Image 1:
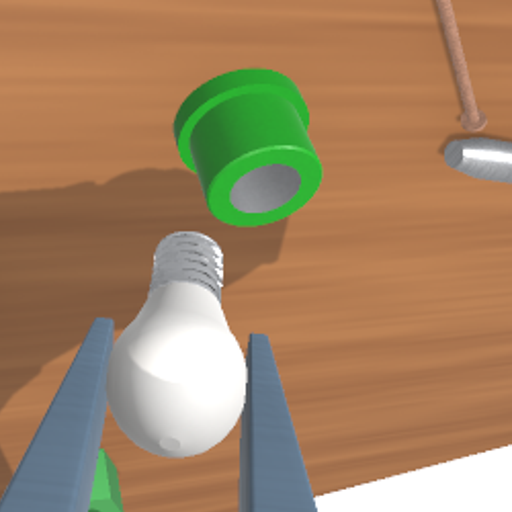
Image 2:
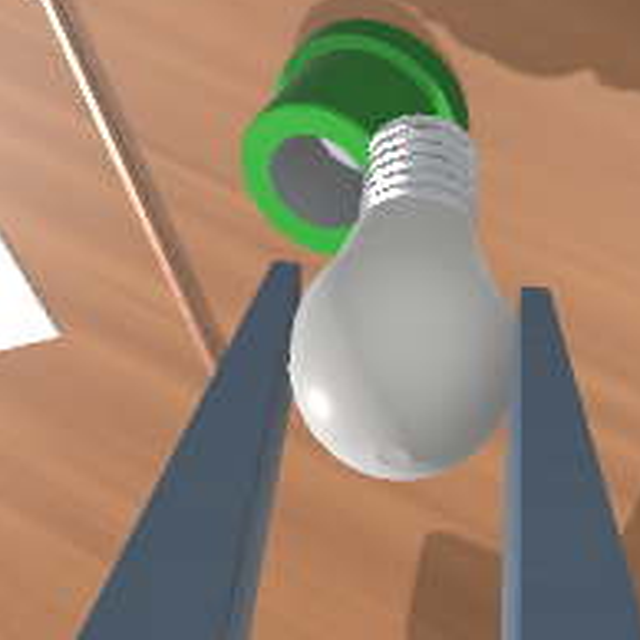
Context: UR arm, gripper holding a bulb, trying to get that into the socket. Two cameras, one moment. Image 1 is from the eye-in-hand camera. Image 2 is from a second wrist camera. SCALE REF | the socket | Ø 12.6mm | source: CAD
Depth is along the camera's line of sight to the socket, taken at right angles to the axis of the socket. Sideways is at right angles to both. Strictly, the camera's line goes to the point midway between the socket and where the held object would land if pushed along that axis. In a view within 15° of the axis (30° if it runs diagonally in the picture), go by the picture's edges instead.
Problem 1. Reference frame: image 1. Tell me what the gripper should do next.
Tilt the bulb's rear end 14° to the right and 14° further from the camera, pivoting on its leading end. Move the bulb 15.9 mm to the right and 6.6 mm nearer to the camera. Then slide it straight in.
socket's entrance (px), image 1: x=265, y=189
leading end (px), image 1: x=189, y=254
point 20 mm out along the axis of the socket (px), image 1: x=304, y=289
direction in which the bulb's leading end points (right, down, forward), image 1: [0.08, -0.53, 0.85]
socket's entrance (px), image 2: x=318, y=182
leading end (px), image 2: x=424, y=152
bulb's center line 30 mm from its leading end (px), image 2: x=398, y=400
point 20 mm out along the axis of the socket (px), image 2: x=232, y=292
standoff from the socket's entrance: 3.1 mm
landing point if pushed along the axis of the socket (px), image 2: x=434, y=137
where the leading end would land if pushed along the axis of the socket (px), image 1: x=185, y=240
